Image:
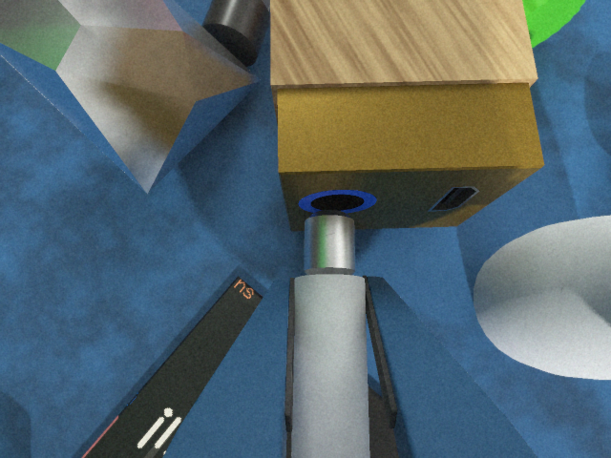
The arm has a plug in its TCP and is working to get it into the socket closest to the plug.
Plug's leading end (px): (329, 215)
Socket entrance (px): (337, 202)
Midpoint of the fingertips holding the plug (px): (328, 284)
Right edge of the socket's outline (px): (364, 201)
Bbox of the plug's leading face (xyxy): [312, 209, 346, 220]
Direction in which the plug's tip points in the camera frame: [0.01, -0.96, 0.27]
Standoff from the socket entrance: 1 mm
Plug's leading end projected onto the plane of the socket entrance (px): (329, 209)
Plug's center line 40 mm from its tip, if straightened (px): (337, 414)
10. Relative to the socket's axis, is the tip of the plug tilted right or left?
Right
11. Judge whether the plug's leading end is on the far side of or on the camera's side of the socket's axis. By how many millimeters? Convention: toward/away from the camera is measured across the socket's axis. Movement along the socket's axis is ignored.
Far side, 4 mm
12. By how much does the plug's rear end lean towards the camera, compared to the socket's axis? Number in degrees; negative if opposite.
+1
